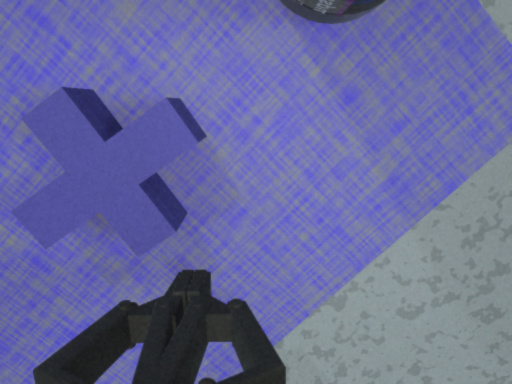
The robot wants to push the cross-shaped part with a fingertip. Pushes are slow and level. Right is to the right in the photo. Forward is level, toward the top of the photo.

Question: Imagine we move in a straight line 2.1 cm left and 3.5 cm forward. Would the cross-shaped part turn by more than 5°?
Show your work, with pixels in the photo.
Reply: The push goes from (195, 283) to (145, 214).
In the photo, it goes mostly up.
The center of mass is at (115, 171).
The push's line passes through the center of mass.
Pushing up, through the center of mass, slides it with almost no turn.
Answer: No
